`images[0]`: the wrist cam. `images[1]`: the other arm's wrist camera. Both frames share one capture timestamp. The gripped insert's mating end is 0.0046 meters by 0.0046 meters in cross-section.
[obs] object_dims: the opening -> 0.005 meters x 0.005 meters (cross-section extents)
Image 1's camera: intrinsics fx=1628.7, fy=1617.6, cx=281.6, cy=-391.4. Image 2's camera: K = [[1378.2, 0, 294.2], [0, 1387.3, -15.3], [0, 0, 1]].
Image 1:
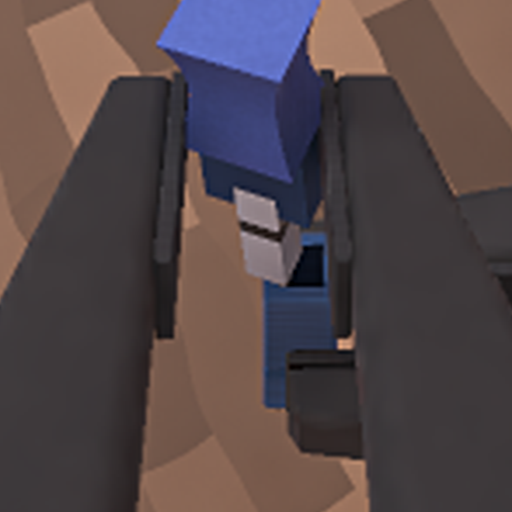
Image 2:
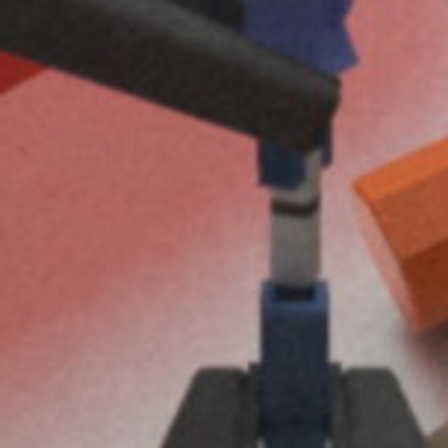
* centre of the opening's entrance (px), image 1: [300, 265]
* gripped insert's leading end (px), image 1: [274, 262]
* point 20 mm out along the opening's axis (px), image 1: [304, 153]
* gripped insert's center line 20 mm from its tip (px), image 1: [259, 150]
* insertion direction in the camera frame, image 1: [-0.01, 0.81, 0.59]
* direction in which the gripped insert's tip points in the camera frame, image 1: [0.07, 0.80, 0.59]
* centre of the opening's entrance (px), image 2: [294, 292]
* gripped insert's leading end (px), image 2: [295, 278]
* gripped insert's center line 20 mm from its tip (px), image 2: [296, 114]
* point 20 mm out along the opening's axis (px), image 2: [294, 130]
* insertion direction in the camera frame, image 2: [0.00, 0.97, 0.25]
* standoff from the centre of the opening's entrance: 0.4 mm
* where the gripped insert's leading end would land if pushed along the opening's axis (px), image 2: [295, 281]
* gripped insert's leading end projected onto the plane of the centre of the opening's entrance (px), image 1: [274, 264]
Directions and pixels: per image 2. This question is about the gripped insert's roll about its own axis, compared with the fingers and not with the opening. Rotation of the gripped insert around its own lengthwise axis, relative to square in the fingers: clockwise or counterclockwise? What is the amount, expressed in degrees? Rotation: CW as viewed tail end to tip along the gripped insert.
23.9° clockwise
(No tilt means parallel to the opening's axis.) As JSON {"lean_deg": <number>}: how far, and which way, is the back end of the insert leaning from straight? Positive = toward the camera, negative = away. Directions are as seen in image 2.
{"lean_deg": -4.8}
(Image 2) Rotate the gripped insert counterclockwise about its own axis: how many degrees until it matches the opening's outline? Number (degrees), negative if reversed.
23.9
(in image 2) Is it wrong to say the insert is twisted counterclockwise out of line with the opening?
Yes
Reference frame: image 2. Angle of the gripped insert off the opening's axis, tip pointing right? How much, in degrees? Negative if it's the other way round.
-0.1
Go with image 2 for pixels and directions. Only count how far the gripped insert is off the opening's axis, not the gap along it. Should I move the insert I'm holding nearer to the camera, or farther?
I should move it nearer.
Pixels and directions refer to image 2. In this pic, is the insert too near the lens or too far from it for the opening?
Too far
